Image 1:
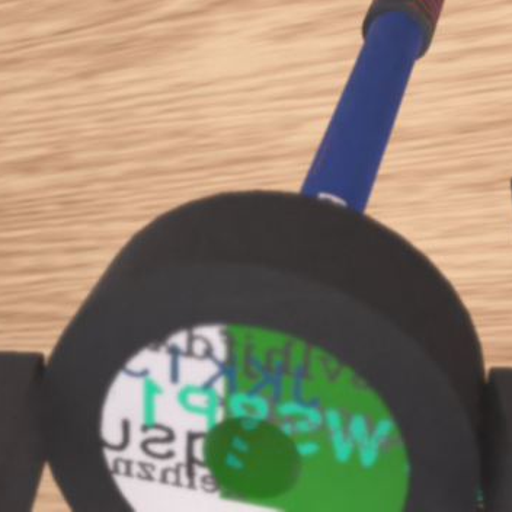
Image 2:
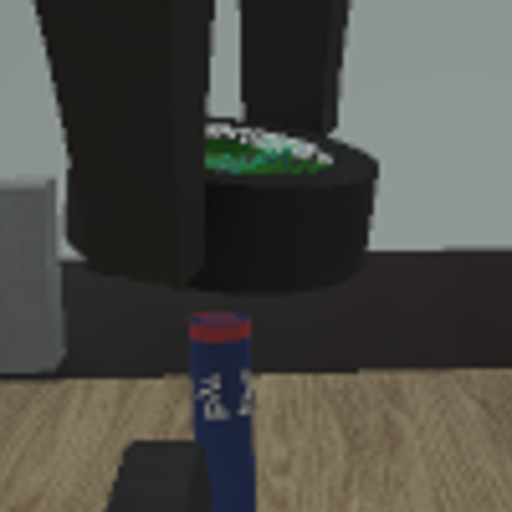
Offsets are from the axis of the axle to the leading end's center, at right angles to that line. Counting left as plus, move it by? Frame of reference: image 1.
1 mm

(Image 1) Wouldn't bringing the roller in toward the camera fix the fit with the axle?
No

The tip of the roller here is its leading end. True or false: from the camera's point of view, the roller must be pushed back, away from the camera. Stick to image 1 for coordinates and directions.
True

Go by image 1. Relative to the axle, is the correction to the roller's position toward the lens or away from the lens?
Away from the lens

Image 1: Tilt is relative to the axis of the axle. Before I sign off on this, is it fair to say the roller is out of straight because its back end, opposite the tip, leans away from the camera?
No
